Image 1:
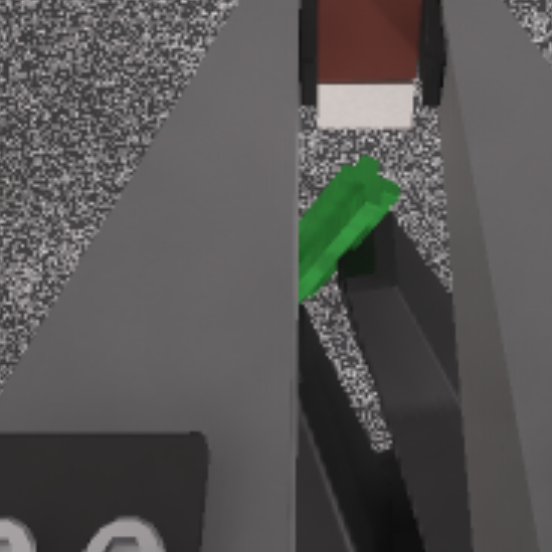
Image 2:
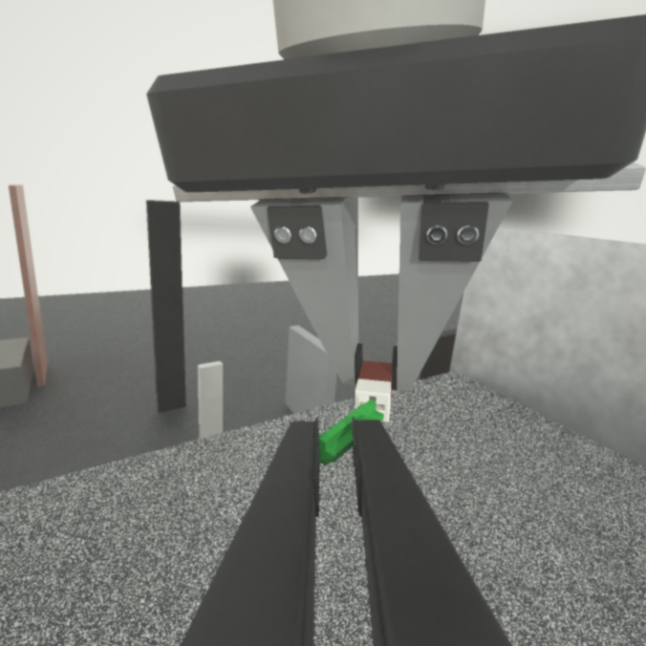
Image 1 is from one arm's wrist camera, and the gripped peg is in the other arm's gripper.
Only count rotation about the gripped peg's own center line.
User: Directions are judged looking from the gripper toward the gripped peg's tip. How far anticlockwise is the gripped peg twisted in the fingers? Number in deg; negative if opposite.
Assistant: -1
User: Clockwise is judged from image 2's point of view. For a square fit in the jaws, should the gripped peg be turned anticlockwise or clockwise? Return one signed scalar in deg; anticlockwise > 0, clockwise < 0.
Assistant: +1
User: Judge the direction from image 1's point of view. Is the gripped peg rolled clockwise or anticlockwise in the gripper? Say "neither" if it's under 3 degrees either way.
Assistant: neither
